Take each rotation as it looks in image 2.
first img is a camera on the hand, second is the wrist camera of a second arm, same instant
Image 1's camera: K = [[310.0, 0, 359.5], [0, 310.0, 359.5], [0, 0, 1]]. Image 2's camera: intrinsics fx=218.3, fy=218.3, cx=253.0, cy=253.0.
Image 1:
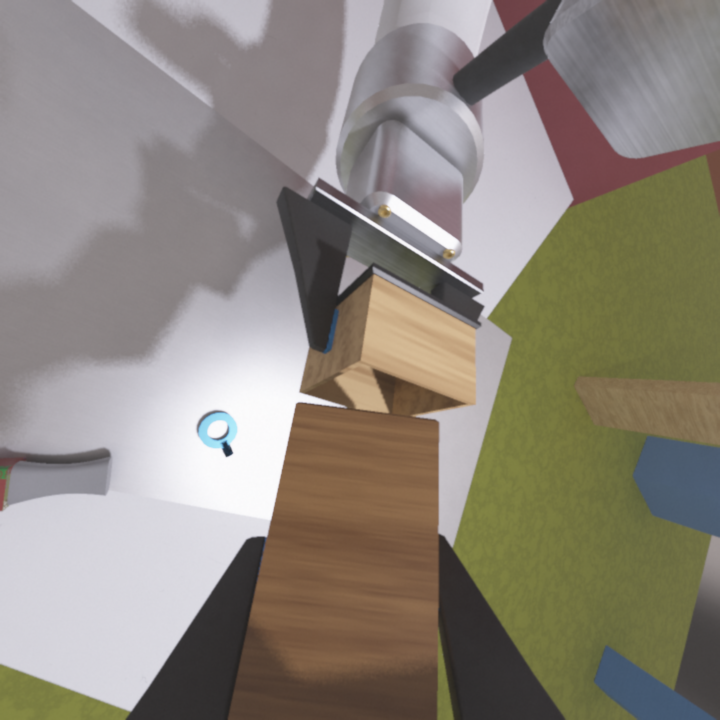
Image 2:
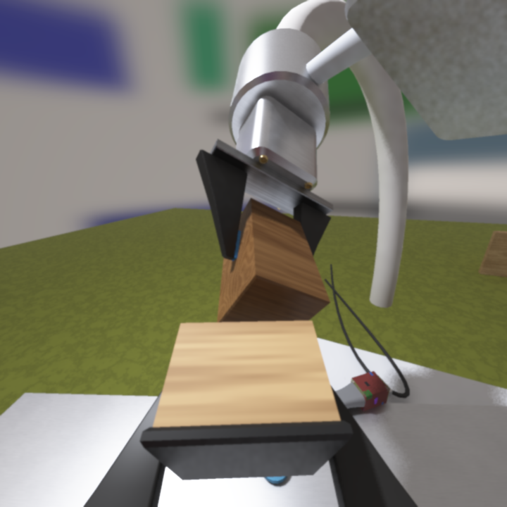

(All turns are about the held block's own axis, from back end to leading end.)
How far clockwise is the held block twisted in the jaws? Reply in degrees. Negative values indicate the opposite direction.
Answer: -2
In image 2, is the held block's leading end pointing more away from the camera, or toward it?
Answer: Toward
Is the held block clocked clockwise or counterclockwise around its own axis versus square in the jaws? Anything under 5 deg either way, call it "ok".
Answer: ok
